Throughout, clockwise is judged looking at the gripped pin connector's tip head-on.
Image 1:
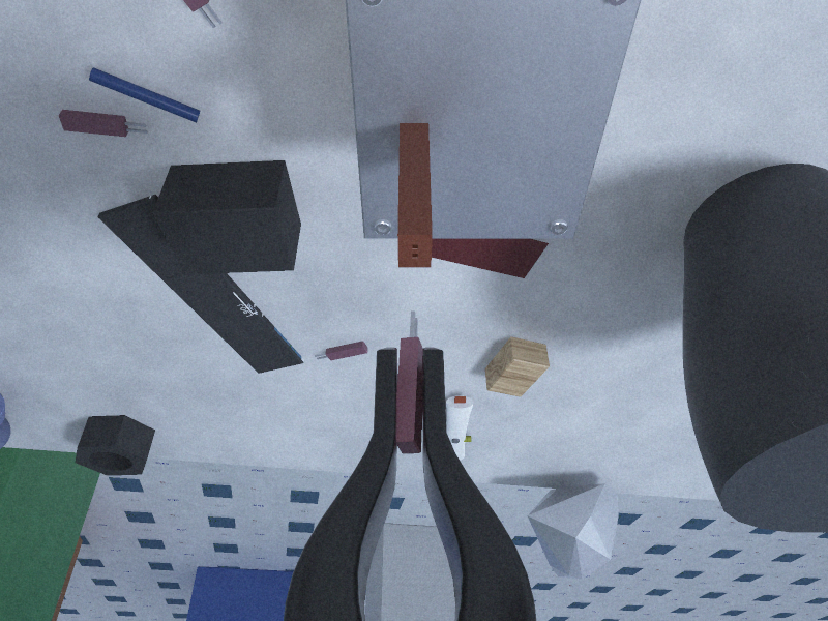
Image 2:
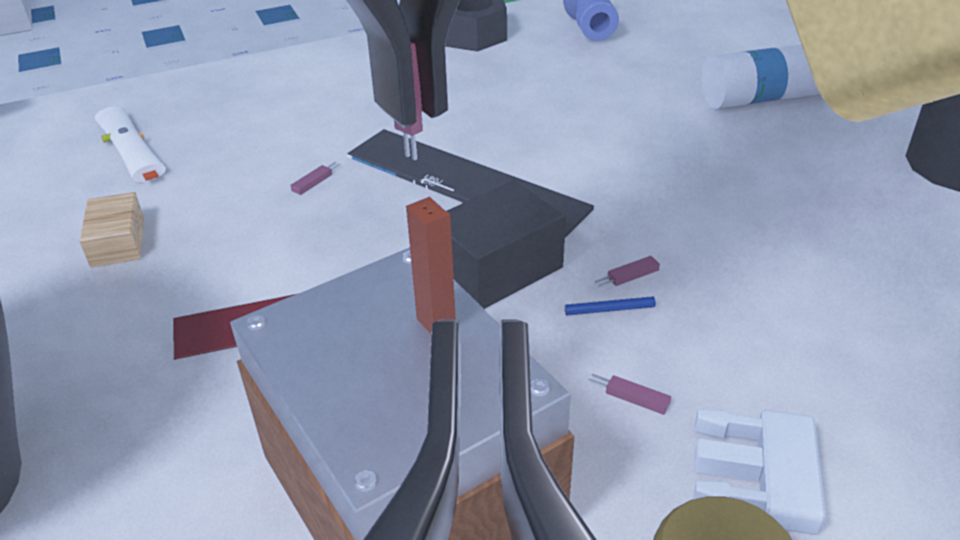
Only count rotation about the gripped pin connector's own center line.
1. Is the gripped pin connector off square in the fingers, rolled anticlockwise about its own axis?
No
